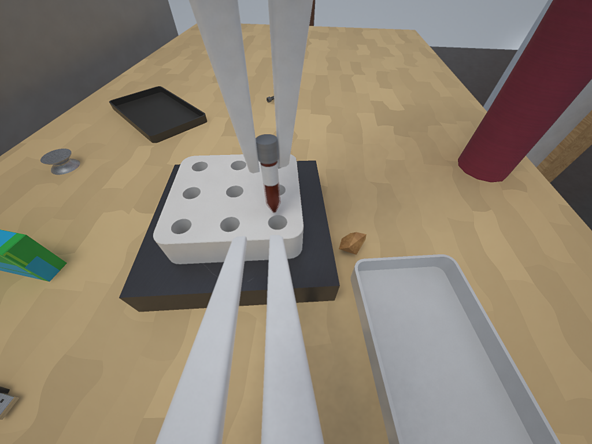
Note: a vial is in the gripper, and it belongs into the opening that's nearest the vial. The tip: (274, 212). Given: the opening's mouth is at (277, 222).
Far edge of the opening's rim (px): (277, 215)
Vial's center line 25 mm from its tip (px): (271, 186)
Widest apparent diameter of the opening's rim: 19 px
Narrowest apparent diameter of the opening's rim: 15 px
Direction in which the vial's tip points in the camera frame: [0.01, 0.69, 0.72]
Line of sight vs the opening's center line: 39.6°
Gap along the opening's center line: 3.7 mm
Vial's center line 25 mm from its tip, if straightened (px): (272, 188)
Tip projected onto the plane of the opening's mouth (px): (274, 215)

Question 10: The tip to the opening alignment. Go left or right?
Right

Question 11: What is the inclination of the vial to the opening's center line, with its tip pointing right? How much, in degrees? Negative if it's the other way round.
1.0

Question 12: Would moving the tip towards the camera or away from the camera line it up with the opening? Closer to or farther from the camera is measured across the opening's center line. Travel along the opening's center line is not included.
Towards

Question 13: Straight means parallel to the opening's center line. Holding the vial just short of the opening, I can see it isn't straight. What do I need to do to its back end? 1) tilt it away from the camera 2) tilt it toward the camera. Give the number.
2

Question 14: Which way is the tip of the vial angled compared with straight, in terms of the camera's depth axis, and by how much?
Toward the camera, 4.4°
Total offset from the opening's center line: 7.9 mm
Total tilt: 4.5°
